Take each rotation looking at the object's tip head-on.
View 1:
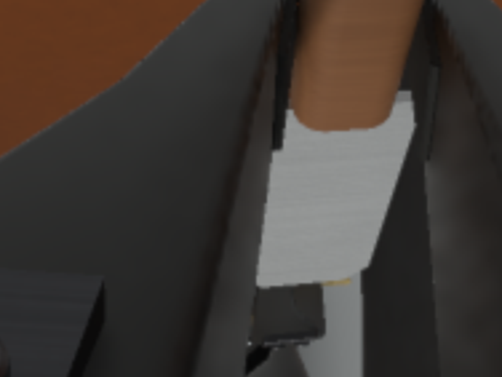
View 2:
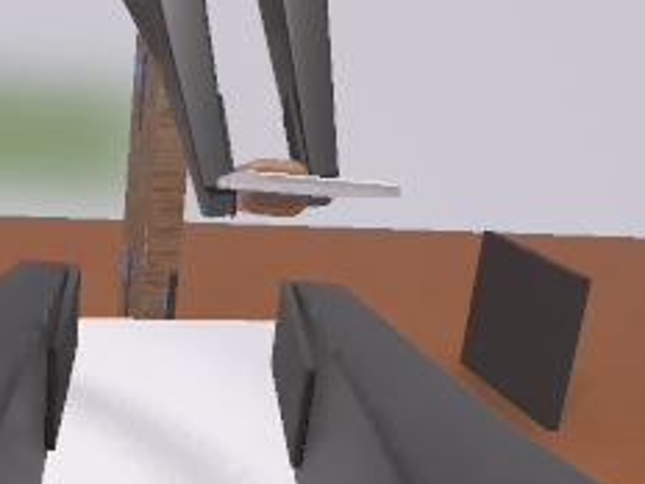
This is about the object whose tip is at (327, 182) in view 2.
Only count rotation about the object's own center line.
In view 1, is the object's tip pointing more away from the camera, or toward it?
away
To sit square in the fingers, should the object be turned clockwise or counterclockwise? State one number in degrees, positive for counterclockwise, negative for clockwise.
11
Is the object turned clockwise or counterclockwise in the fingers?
clockwise
